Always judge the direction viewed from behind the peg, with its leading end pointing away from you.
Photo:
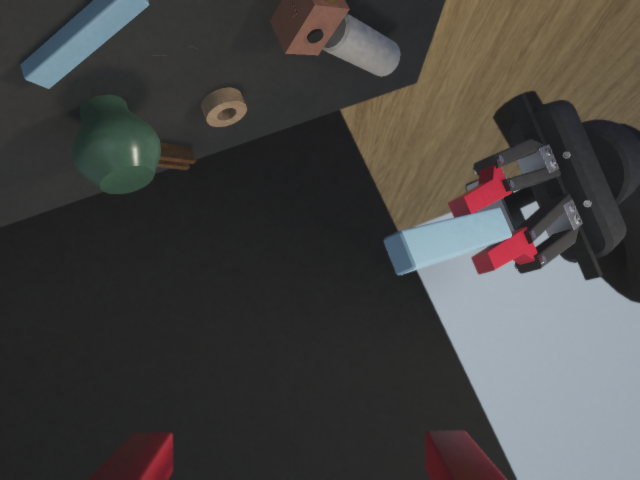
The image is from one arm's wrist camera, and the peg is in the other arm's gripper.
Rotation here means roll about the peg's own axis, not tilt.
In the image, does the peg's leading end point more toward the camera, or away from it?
toward
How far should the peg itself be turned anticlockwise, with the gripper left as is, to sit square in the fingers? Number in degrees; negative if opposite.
5
